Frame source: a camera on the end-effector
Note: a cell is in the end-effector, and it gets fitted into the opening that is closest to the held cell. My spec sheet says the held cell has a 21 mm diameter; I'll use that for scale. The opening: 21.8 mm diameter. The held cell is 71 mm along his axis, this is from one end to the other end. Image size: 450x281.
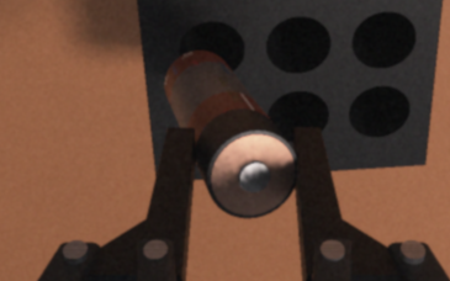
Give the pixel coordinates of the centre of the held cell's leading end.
(198, 83)

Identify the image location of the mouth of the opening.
(212, 50)

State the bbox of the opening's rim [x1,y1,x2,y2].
[179, 21, 244, 78]

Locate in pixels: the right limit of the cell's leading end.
(231, 80)

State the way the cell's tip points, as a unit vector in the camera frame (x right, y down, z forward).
[-0.23, -0.22, 0.95]

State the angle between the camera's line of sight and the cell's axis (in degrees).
20 deg

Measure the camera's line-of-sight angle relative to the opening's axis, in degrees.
29 deg

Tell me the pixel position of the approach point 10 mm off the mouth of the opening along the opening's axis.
(212, 65)

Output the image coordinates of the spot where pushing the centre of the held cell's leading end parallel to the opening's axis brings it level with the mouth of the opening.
(197, 52)

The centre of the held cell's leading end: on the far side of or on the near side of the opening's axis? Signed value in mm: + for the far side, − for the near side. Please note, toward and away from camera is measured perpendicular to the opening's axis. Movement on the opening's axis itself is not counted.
0.6

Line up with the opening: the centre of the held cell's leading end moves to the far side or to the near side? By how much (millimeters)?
Near side, 0.6 mm

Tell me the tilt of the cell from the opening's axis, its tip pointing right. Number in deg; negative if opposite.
-10

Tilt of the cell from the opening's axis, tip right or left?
Left

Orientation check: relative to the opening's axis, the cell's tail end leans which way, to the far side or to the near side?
Near side

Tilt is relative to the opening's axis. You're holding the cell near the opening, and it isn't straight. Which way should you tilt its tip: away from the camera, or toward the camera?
toward
